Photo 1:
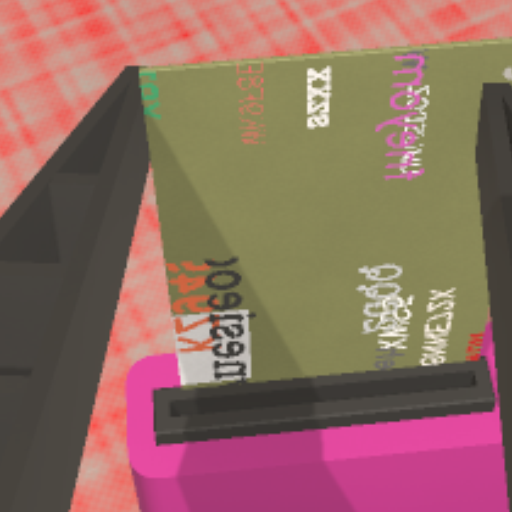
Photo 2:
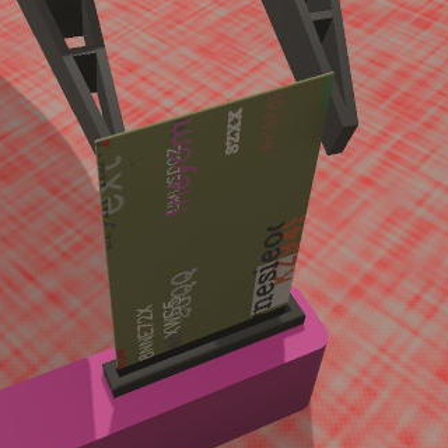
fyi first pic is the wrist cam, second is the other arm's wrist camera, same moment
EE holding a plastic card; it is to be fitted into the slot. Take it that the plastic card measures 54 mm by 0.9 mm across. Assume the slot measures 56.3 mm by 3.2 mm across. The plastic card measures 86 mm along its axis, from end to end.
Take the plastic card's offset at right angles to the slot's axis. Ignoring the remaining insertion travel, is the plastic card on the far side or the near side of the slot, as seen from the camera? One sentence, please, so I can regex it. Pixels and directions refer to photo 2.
It is on the near side.
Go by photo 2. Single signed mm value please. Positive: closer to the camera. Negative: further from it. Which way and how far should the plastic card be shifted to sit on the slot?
-2.0
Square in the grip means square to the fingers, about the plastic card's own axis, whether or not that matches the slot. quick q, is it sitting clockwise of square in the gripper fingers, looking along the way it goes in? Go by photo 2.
no
